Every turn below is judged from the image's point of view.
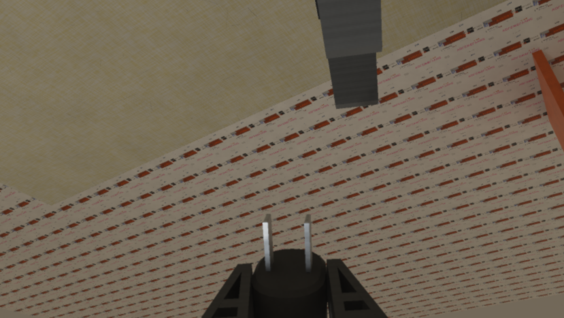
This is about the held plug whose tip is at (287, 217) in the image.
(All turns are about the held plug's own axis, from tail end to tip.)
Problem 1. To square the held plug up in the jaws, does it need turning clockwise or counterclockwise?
Counterclockwise

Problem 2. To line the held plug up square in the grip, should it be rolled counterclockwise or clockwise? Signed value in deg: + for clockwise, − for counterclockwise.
-8
